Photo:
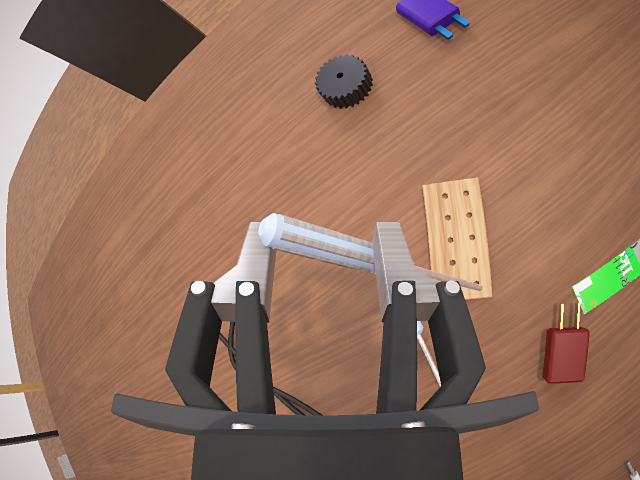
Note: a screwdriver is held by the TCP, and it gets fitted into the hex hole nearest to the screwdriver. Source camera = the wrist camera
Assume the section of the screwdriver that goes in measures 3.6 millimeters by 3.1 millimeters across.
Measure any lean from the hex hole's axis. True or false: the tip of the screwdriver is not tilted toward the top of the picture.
True
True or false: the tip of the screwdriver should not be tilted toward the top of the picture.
False
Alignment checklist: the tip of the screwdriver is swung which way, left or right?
right
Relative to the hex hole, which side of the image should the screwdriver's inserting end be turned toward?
Left
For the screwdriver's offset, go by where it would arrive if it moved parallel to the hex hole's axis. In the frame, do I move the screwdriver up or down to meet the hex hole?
up
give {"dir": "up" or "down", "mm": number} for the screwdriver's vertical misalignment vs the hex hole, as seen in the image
{"dir": "down", "mm": 2.6}
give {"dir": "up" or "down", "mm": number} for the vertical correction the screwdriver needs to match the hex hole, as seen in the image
{"dir": "up", "mm": 2.6}
